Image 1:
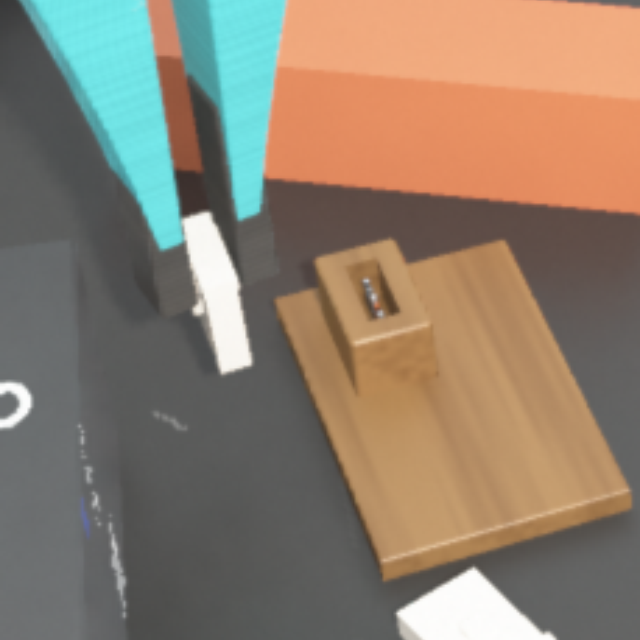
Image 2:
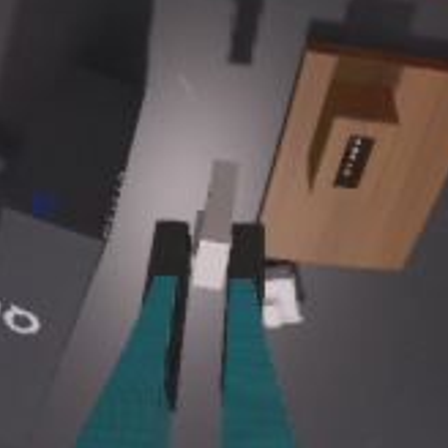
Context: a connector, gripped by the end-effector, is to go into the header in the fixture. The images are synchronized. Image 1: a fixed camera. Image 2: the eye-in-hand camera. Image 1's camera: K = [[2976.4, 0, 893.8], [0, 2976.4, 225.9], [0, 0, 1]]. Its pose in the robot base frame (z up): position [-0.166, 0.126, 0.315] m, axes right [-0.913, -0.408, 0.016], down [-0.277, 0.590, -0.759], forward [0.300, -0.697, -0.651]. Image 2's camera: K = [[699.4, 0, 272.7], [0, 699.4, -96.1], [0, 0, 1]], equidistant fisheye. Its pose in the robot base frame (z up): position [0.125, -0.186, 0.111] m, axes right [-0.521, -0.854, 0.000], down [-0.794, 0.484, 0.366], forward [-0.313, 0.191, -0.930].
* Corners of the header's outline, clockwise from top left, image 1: (344, 266), (376, 258), (401, 313), (368, 321)
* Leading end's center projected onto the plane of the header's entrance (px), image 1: (227, 356)
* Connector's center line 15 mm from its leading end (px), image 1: (210, 270)
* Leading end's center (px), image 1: (224, 339)
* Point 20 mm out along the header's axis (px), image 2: (364, 241)

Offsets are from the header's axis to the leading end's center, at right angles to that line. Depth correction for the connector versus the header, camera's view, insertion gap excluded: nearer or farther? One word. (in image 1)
farther

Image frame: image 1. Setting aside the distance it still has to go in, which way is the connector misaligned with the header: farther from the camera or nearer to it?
Nearer

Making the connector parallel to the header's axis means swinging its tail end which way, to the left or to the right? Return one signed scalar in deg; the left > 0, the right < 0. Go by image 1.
-1

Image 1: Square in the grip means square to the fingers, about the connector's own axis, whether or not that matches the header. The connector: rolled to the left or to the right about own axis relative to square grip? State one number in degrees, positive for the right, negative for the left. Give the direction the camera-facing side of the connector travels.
-10
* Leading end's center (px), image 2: (222, 182)

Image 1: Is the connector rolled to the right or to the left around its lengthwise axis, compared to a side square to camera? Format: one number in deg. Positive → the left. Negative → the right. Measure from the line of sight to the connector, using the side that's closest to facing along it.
-7
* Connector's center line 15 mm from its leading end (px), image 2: (213, 246)
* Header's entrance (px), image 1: (372, 289)
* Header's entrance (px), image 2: (353, 163)
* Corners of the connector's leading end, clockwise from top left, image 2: (214, 158), (239, 162), (229, 205), (206, 201)
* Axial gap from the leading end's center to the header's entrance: 4 mm

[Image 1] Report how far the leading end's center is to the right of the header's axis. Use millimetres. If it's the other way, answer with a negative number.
-22

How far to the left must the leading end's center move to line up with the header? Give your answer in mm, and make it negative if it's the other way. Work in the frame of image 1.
-22
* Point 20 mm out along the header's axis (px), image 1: (359, 188)
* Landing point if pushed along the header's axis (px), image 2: (223, 169)
